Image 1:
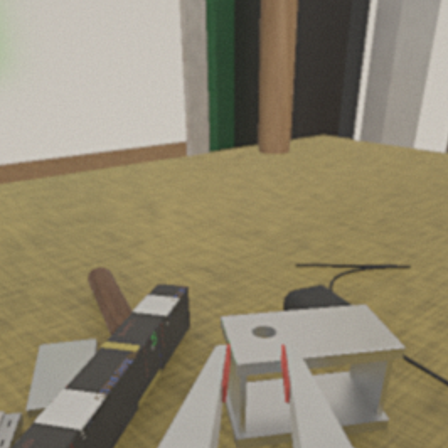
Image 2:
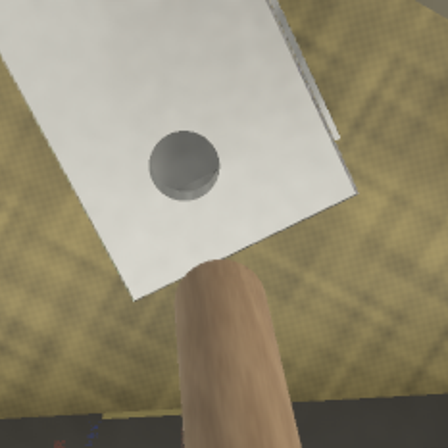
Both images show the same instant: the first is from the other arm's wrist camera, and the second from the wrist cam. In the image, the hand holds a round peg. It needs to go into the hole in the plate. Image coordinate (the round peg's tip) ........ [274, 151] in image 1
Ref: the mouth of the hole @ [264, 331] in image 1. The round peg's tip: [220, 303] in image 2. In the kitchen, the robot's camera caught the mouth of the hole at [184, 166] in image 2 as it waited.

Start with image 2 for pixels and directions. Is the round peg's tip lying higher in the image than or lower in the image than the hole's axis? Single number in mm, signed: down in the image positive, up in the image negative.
-2.3

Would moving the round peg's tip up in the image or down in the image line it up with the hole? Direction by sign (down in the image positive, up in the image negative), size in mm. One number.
+2.3

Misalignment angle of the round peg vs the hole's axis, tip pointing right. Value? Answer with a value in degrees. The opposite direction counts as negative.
-2

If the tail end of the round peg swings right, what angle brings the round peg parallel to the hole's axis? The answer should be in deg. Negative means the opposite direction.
-2
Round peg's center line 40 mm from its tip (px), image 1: [278, 13]
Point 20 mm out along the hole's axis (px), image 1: [265, 291]
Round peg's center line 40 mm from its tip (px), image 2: [239, 433]
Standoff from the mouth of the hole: 77.4 mm
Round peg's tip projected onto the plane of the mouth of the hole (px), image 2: [216, 152]
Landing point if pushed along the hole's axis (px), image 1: [266, 338]

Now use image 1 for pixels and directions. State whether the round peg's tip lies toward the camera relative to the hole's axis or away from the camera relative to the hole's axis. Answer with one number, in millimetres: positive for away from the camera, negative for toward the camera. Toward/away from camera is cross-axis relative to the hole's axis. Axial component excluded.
-5.6

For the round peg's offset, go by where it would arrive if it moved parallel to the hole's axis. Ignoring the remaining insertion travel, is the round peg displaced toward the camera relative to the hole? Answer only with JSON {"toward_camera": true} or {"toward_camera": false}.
{"toward_camera": true}
